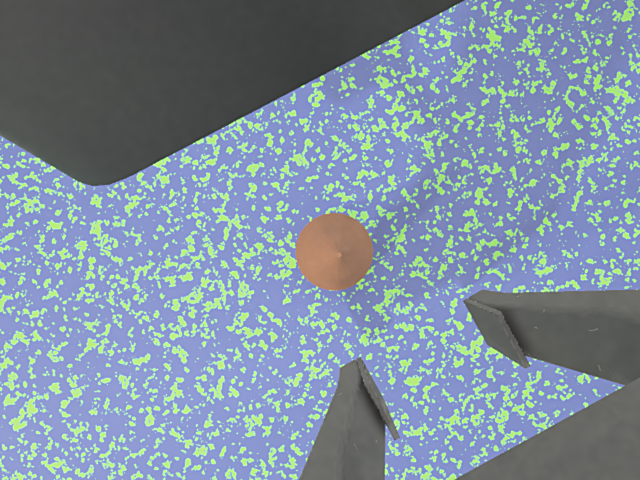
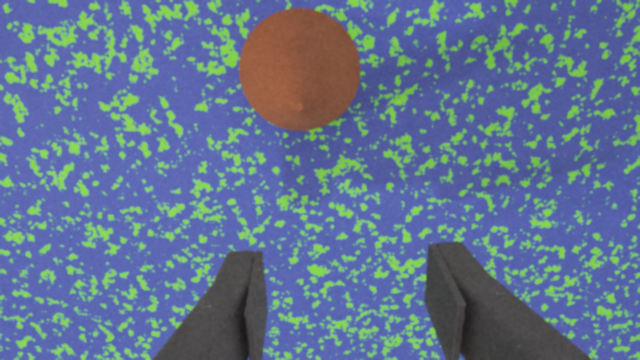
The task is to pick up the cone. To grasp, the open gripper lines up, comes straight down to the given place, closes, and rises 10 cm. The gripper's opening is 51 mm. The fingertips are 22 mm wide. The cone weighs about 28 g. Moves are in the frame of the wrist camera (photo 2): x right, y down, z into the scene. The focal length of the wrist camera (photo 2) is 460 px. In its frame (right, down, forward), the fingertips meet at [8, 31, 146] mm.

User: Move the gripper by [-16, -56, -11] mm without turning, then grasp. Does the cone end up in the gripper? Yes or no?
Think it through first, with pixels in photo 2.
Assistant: Open fingertips: [206, 97] and [379, 91]
Their height above the table: 44 mm
Way in: clear.
The fingers overlap it by 9 mm from their tips.
Width at the pads: 8 mm
Once gripped, the pads press on it about 25° from head-on.
Weight: about 28 g
Center of mass: [300, 79], 0 mm horizontally from the middle of where it's gripped
The pads can hold that.
Answer: Yes

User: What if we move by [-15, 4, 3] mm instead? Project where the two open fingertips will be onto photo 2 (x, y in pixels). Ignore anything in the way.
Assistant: [220, 290] and [378, 283]
